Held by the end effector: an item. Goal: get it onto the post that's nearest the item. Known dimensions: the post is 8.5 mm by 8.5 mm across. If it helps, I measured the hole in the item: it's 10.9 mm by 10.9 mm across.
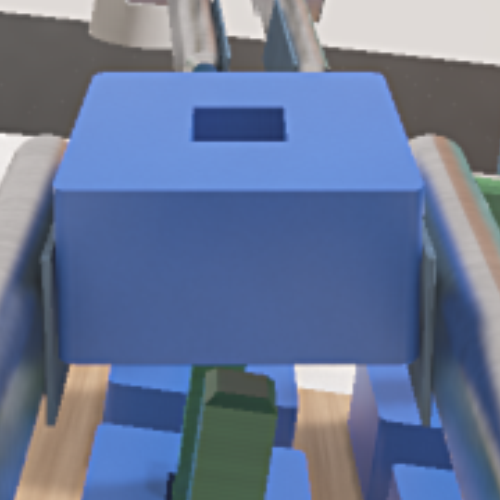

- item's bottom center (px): [238, 277]
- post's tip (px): [242, 382]
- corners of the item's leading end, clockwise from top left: [98, 209], [379, 209], [421, 366], [55, 366]
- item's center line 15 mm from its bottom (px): [238, 157]
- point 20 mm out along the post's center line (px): [267, 217]
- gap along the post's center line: 11.7 mm
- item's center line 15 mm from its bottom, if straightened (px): [256, 154]
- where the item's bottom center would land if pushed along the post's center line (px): [224, 373]

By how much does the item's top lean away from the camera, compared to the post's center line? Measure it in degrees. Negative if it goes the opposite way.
-7

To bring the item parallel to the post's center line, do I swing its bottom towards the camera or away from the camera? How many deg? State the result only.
towards, 7 deg

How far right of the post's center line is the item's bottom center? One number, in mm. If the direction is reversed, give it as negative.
-2.3

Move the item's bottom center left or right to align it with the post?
right

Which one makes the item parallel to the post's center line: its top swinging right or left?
right

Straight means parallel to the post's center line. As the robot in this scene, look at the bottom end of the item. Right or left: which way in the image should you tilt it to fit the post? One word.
left

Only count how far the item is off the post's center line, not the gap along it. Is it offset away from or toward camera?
Away
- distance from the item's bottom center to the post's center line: 2.8 mm
